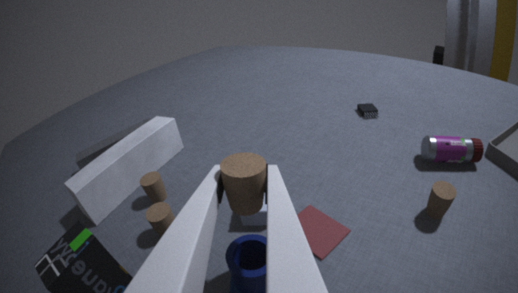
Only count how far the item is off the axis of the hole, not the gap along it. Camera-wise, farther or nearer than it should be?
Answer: Farther

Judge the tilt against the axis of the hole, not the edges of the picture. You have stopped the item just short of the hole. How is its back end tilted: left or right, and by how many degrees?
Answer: Right, 2°

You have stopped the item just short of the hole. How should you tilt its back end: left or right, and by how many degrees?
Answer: Left, 2°

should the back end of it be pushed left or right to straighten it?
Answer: left

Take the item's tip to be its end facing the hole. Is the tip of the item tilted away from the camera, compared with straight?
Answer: No
